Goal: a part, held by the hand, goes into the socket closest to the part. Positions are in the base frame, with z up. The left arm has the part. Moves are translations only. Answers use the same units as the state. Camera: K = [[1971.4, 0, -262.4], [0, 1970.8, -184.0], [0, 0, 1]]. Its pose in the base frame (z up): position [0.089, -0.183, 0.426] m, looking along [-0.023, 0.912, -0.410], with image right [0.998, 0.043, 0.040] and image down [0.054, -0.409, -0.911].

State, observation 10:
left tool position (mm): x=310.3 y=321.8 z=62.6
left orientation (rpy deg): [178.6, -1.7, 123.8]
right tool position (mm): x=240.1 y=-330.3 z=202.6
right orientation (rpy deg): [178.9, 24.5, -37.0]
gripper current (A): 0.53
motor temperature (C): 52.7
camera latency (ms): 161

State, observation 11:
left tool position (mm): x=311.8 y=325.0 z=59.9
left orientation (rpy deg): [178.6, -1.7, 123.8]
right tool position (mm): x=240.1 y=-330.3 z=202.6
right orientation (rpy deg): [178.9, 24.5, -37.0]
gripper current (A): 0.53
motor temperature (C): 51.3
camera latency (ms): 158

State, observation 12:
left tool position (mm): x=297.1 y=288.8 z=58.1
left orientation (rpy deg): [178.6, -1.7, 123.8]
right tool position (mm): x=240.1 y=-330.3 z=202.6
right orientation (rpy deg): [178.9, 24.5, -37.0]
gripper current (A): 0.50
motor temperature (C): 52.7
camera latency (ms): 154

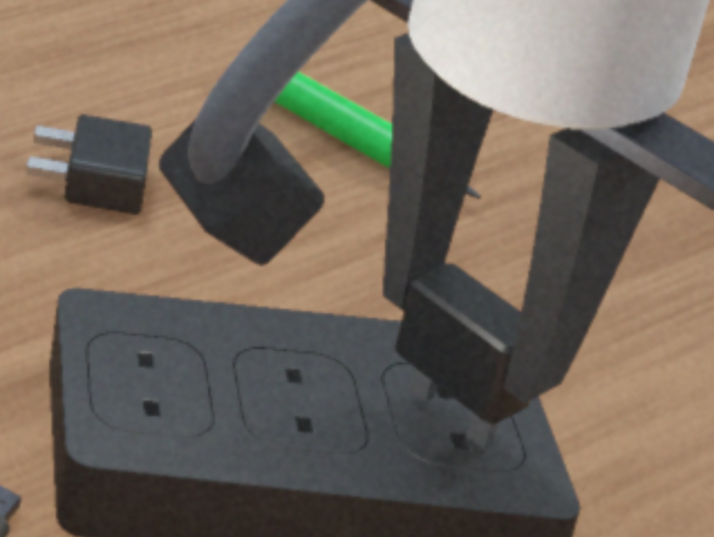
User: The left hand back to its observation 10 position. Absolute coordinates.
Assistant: x=310.3 y=321.8 z=62.6

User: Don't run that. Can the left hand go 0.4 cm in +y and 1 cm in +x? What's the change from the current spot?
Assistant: x=10.0 y=4.0 z=0.0

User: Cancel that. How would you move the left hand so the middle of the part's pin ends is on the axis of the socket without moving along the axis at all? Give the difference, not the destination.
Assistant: x=1.9 y=3.4 z=0.0

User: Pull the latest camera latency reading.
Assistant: 154 ms
